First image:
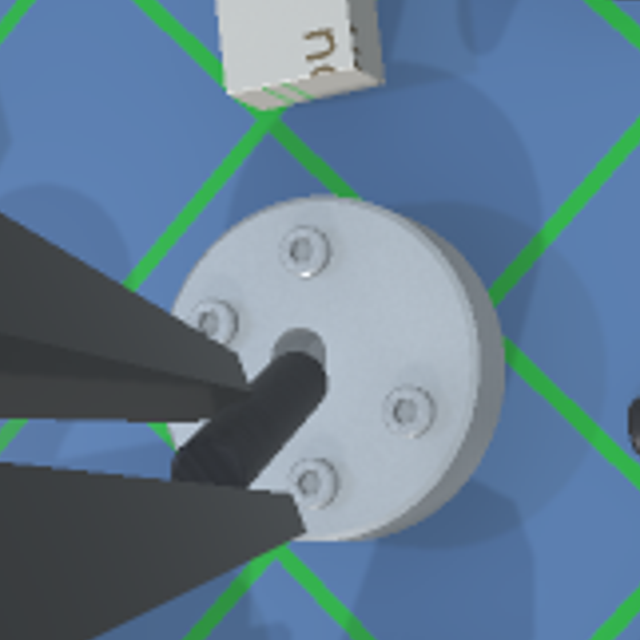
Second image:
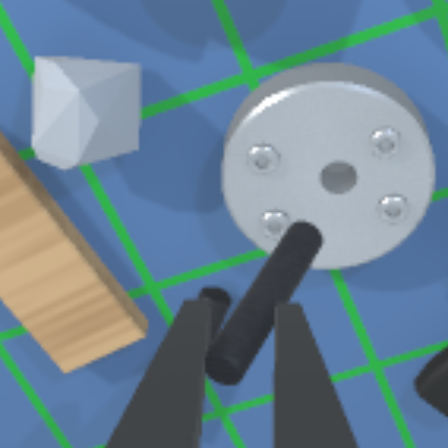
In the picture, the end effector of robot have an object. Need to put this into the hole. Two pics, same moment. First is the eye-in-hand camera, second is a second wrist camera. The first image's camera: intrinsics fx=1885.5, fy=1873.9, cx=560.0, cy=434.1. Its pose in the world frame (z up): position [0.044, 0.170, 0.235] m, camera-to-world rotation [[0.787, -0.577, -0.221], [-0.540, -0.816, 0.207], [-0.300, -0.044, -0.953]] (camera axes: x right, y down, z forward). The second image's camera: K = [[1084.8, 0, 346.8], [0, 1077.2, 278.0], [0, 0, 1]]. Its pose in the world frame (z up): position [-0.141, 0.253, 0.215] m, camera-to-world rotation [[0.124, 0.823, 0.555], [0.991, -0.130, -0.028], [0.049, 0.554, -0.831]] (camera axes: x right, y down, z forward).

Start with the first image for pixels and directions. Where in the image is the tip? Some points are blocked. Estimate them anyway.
[297, 381]
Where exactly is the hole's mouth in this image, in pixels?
[298, 357]
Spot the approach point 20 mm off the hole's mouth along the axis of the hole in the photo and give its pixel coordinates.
[227, 344]
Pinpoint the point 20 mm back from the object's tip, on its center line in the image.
[260, 420]
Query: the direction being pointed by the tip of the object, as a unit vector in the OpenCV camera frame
[0.07, -0.25, 0.97]
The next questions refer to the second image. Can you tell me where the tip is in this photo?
[306, 235]
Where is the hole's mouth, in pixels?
[338, 177]
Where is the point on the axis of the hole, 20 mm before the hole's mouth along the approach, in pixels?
[343, 225]
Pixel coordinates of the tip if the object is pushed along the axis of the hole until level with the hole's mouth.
[305, 197]
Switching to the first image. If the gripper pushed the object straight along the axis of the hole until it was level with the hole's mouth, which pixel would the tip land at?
[350, 389]
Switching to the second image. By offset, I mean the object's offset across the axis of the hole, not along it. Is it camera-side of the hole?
No.
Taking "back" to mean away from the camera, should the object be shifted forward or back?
forward
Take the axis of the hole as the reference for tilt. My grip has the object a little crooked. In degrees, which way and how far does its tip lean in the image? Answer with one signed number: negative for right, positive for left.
-21.0°
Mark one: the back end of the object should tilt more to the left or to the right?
right
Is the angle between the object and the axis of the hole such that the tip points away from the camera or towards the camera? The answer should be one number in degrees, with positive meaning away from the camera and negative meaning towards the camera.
-2.7
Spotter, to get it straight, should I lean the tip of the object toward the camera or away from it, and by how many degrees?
Away from the camera, 2.7°
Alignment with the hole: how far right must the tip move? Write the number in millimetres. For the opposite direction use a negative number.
7.4
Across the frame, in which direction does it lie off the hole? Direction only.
left
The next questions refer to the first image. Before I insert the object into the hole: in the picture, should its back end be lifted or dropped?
Lifted
